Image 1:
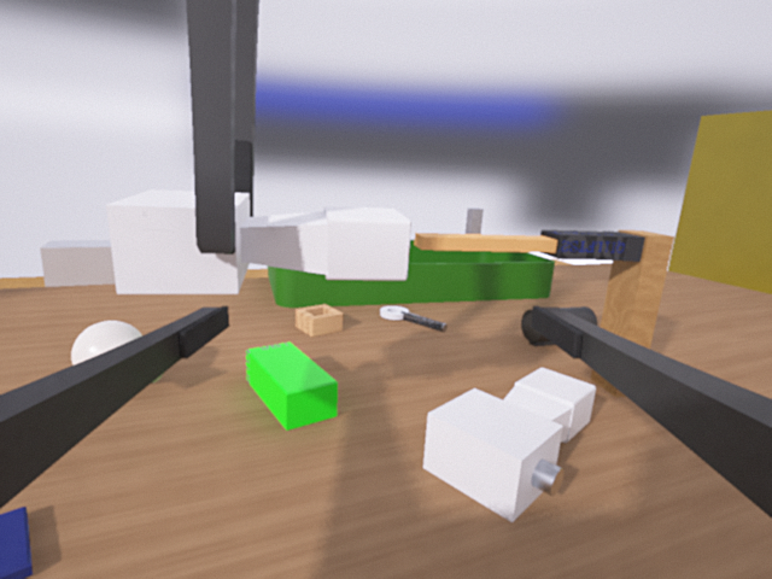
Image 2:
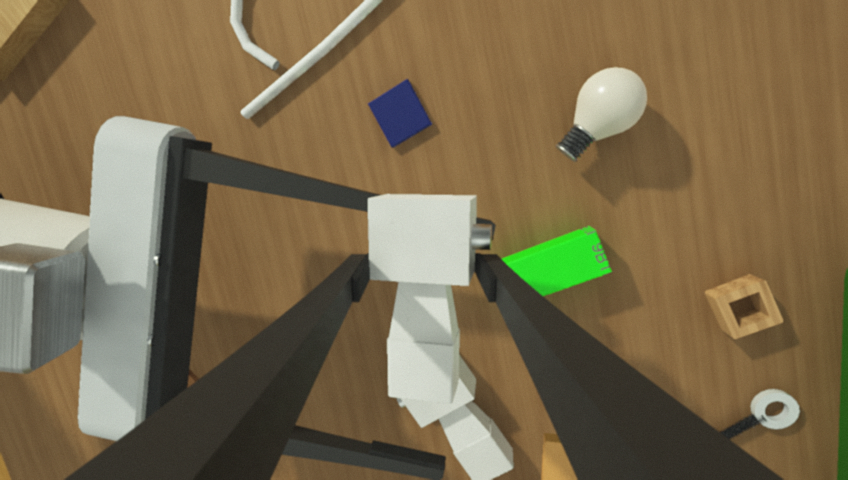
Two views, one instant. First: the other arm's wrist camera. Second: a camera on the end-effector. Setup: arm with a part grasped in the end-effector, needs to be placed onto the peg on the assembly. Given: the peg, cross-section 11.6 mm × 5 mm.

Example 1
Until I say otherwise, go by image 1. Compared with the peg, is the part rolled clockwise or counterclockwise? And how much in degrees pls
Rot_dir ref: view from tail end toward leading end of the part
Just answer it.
clockwise, 3°

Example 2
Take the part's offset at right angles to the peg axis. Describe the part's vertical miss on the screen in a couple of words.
Too far down

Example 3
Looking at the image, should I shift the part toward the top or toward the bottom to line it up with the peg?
Shift it toward the top of the image.

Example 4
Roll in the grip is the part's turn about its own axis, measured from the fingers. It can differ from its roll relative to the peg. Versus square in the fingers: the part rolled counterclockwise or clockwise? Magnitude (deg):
clockwise, 13°

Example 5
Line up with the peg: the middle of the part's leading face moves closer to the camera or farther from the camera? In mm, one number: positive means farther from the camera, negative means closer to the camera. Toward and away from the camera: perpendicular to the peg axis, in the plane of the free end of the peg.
49

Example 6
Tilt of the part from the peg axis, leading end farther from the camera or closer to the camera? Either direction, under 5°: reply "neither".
neither
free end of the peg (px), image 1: (418, 240)
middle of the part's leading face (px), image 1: (399, 242)
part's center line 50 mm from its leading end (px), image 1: (212, 238)
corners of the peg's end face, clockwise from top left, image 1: (415, 232), (422, 236), (421, 249), (414, 244)
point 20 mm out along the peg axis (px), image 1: (367, 239)
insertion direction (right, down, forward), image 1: [0.98, 0.00, 0.18]
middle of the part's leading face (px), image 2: (424, 388)
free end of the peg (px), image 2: (561, 438)
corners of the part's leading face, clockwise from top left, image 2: (400, 374), (459, 381), (452, 405), (387, 396)
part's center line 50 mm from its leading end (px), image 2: (424, 251)
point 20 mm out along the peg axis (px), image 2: (564, 387)
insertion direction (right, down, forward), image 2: [0.00, 0.98, 0.18]
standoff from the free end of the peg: 19 mm
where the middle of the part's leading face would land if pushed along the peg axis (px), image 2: (424, 436)
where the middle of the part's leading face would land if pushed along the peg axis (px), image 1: (463, 244)
